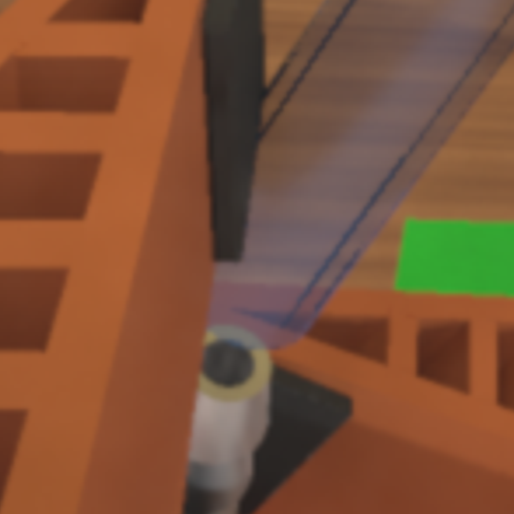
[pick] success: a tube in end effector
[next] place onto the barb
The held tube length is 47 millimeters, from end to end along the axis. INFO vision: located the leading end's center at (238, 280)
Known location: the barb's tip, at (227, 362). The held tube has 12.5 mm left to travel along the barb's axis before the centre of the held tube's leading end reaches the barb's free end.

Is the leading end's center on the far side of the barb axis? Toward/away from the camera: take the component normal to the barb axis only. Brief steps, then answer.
Leading end at (238, 280), barb at (227, 362)
Gap along the axis ≈ 12.5 mm
Pushed straight on, it lands at (207, 391)
Its miss has a component of 33.4 px to the near side
Scale that way ≈ 11.85 px/mm
Offset = 33.4 / 11.85 = 2.8 mm
=> No
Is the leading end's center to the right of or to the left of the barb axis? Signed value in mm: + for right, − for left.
-0.8
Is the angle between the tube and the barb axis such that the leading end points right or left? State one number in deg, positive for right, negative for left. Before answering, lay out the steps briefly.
Leading end at (238, 280)
20 mm back along its center line: (377, 81)
If it were straight, that would be at (296, 73)
The difference has a component of 81.0 px right
At about 15.65 px/mm, that's 81.0 / 15.65 = 5.2 mm
Its back end leans asin(5.2 / 20) = 15° that way, so its leading end points left
=> -15
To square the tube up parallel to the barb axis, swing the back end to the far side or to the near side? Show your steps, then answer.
If it were straight, the tube would be seen about 40° from end-on
It's seen about 47° from end-on
Its back end leans 47 - 40 = 7° to the far side, so its leading end points to the near side
=> Near side
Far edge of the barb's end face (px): (237, 326)
